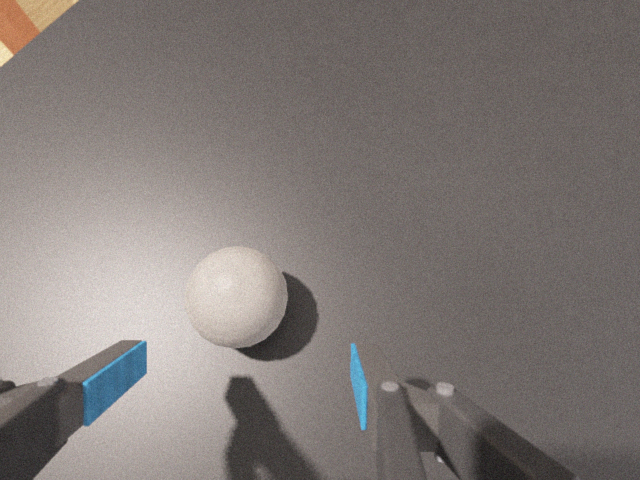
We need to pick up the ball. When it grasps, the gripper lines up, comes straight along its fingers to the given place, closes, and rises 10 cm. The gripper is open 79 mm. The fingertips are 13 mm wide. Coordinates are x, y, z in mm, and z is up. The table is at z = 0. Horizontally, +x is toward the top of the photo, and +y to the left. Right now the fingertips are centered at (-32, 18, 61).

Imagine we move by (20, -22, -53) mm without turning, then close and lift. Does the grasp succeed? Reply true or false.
false

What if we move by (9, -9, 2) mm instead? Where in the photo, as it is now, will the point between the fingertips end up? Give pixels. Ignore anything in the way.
(273, 333)

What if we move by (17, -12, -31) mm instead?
(287, 326)

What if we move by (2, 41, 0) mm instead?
(144, 352)

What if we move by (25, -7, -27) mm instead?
(277, 308)

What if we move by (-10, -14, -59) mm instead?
(293, 387)

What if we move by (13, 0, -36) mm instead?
(262, 336)

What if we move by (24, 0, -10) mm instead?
(256, 302)
